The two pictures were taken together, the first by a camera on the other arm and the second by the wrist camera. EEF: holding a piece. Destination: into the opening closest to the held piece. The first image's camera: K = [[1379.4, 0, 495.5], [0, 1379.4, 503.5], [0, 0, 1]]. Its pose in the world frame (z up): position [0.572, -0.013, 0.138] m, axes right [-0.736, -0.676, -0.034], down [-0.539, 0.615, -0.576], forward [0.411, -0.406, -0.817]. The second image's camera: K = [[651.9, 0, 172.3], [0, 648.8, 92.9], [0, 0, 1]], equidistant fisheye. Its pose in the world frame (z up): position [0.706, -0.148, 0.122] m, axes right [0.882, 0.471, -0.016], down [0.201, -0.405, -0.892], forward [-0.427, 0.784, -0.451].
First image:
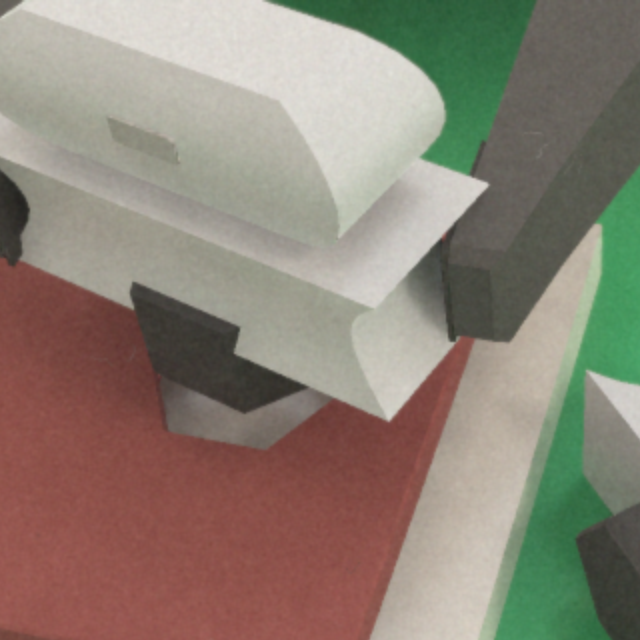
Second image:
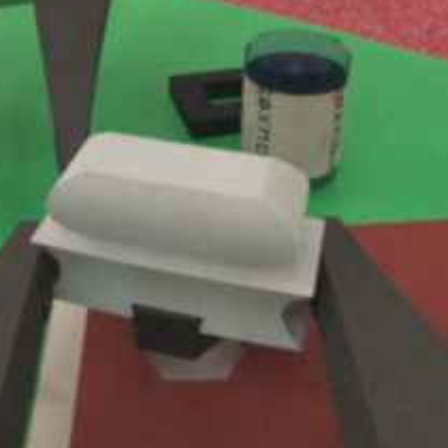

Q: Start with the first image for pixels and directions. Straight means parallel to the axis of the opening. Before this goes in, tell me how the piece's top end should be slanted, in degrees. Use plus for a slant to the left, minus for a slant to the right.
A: +2°

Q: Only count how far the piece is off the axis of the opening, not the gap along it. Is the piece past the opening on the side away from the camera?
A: No

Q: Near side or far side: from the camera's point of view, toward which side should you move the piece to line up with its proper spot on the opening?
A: Far side

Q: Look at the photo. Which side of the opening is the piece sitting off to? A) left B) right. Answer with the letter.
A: B

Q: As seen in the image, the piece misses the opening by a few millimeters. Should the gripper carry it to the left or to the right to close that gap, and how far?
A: To the left, 2.0 mm

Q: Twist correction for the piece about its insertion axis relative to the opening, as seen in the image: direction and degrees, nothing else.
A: counterclockwise 16°

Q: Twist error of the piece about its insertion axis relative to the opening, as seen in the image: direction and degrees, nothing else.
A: clockwise 16°

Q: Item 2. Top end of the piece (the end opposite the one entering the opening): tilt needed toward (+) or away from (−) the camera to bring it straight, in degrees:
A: 3°

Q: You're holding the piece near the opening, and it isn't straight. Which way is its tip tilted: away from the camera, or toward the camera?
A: toward
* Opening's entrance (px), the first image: [247, 370]
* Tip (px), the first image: [257, 338]
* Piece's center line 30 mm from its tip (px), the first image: [206, 106]
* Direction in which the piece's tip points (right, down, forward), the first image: [0.02, 0.62, 0.78]
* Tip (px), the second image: [180, 318]
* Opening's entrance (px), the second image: [193, 340]
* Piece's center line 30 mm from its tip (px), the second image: [179, 205]
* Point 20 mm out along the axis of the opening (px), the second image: [193, 271]
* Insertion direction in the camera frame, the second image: [0.02, 0.89, 0.45]
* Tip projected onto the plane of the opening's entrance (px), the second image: [180, 339]
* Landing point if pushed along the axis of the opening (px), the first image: [267, 377]
